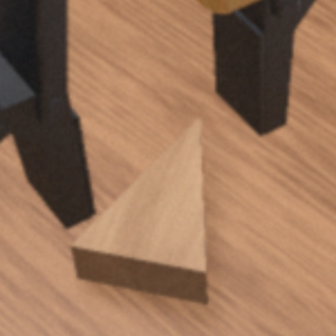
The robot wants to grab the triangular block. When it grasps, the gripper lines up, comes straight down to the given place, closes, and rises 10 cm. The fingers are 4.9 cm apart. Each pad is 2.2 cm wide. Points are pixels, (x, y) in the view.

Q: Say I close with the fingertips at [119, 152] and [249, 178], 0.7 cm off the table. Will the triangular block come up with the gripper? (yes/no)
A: yes
